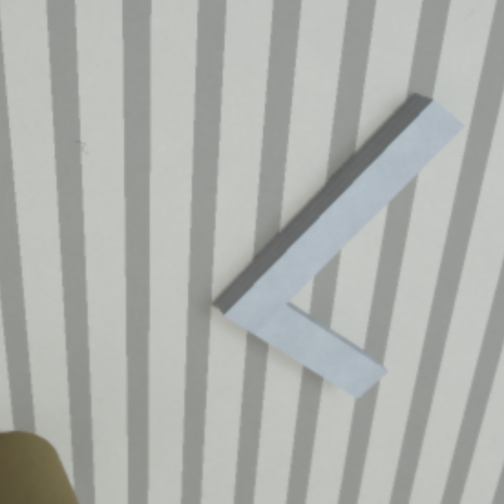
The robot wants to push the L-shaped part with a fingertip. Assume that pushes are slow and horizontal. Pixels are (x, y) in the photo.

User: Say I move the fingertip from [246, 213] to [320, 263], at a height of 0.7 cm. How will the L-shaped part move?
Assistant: It slides along with almost no turn.

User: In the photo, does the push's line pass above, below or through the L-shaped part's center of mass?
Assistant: Through it

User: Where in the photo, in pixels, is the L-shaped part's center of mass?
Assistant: [324, 269]
